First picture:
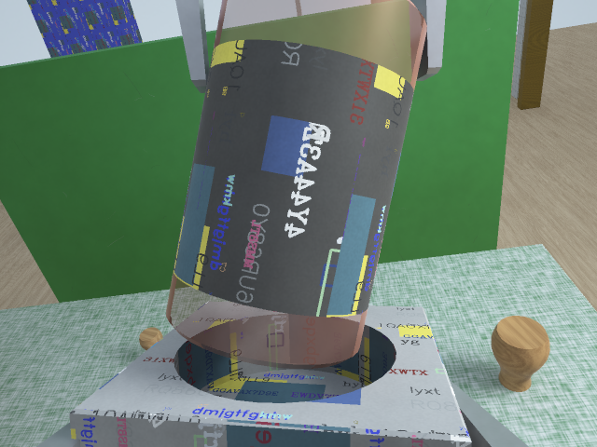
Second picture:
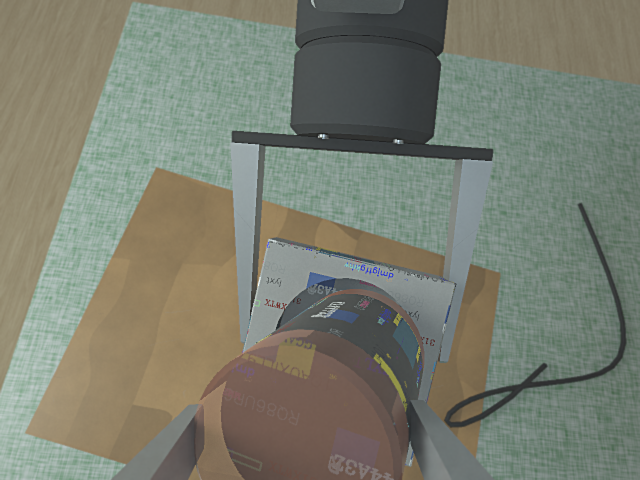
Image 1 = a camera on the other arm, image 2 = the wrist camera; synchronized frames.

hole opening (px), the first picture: (285, 347)
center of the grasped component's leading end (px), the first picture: (263, 329)
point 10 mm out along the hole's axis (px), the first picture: (285, 316)
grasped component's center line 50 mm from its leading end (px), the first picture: (294, 171)
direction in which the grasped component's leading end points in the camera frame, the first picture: [-0.19, 0.98, 0.07]
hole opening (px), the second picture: (343, 349)
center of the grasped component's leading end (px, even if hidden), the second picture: (358, 352)
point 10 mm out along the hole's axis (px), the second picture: (343, 355)
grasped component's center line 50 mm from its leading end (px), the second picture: (332, 392)
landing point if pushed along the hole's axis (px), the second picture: (358, 349)
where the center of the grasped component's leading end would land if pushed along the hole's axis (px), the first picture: (264, 349)
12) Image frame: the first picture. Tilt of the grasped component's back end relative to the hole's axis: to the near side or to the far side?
far side
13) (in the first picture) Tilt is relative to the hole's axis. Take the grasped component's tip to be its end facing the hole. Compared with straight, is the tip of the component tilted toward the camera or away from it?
The tip is tilted 1.6° toward the camera.
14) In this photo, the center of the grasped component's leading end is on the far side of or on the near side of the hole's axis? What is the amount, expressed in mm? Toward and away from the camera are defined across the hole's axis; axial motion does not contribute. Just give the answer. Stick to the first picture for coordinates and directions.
near side, 0.3 mm
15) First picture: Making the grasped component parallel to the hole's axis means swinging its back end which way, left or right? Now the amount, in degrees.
left, 12.6°
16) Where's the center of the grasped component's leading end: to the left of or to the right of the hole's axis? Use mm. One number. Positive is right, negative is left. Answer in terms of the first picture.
-6.8
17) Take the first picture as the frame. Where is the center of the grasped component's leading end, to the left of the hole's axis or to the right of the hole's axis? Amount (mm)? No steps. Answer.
left, 6.8 mm
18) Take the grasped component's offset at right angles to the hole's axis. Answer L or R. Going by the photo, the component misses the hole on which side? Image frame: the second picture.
R
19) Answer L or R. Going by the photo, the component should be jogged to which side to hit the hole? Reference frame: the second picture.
L
